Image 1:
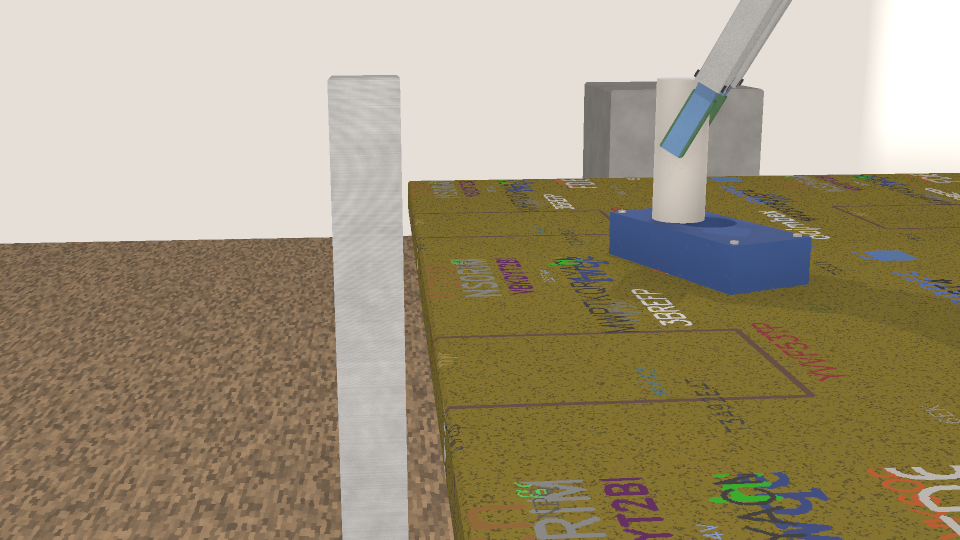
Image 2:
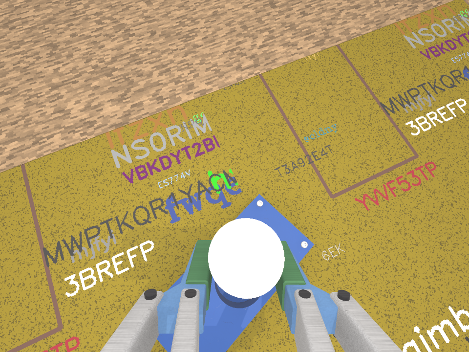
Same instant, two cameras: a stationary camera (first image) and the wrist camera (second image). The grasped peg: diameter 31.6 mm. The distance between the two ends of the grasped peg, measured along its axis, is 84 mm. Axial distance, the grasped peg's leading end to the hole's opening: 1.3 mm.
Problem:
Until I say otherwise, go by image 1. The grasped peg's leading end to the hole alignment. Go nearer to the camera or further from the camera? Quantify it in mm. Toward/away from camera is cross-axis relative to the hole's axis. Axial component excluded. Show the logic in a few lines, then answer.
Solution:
Tip at (678, 218), hole at (706, 222)
Gap along the axis ≈ 1.3 mm
Pushed straight in, it lands at (678, 220)
Its miss has a component of 0.7 px further from the camera
Scale that way ≈ 0.29 px/mm
Offset = 0.7 / 0.29 = 2.4 mm
So: Nearer, 2.4 mm
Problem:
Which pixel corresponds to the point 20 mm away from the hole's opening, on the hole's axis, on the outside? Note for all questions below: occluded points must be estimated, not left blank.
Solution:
(708, 189)
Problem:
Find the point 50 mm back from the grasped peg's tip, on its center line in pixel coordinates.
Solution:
(681, 136)
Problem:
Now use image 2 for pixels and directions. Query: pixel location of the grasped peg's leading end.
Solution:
(238, 255)
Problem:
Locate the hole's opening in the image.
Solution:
(239, 280)
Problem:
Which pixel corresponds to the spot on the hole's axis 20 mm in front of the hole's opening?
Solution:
(240, 283)
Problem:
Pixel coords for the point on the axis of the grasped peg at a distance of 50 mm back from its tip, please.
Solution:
(242, 255)
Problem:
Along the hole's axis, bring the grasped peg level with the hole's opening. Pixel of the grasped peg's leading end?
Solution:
(238, 255)
